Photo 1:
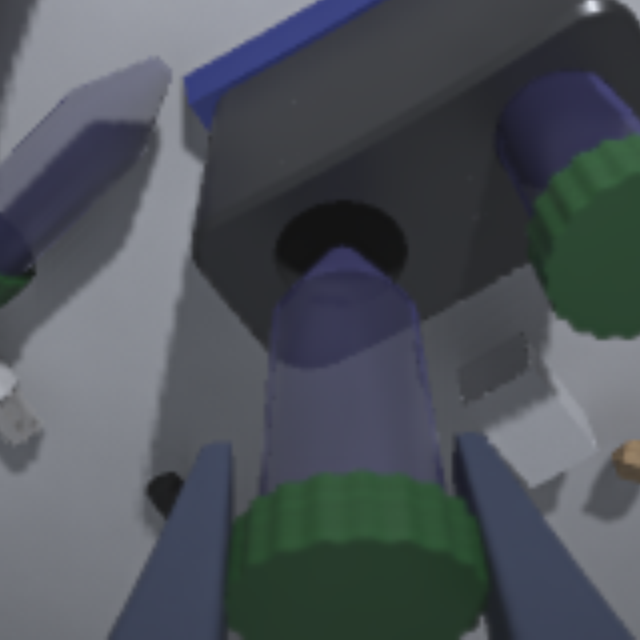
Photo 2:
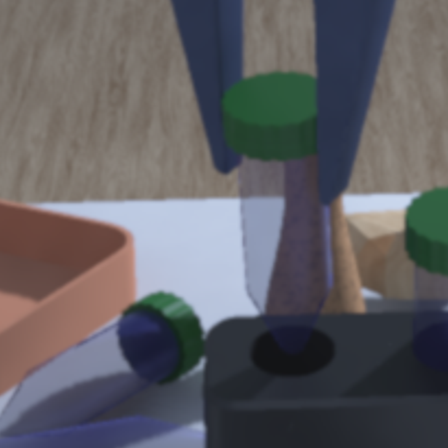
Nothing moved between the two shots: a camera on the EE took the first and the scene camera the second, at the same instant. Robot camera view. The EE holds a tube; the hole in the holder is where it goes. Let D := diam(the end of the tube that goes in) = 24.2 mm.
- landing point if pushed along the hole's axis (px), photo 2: (292, 351)
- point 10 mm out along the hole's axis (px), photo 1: (344, 284)
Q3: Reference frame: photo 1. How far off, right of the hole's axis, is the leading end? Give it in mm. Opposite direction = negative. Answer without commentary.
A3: 0.2
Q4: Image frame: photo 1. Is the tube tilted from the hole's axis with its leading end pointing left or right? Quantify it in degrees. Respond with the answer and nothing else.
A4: 2° right
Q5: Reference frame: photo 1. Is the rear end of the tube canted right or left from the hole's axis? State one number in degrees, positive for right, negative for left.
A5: -2
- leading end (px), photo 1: (342, 260)
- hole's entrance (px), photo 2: (292, 350)
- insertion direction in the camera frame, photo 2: [-0.05, 0.87, 0.49]
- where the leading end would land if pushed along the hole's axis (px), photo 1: (342, 256)
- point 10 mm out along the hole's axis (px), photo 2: (292, 322)
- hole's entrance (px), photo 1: (341, 255)
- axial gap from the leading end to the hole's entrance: 1.3 mm
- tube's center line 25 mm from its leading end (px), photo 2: (288, 275)
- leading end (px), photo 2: (292, 347)
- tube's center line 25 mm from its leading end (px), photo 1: (345, 338)
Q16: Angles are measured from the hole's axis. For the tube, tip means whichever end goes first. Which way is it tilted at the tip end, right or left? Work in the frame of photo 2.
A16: right
